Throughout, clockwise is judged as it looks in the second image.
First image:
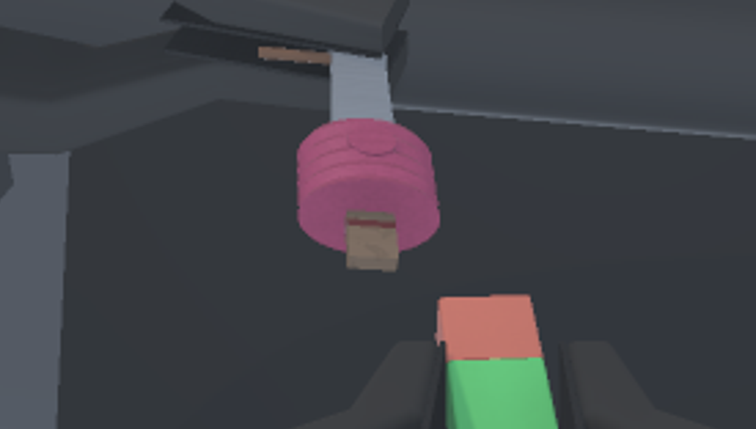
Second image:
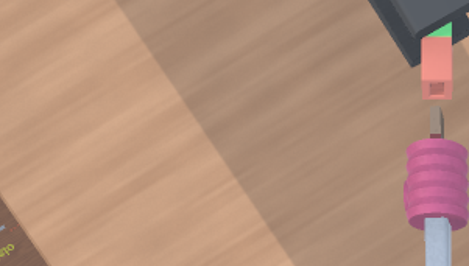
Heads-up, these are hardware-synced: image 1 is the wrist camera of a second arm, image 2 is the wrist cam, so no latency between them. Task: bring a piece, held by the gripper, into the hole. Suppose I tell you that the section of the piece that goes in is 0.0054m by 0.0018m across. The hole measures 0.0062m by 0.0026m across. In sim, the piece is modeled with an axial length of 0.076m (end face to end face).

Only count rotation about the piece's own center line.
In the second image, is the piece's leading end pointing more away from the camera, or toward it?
Away
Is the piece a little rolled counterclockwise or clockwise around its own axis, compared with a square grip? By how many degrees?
Counterclockwise, 6.5°
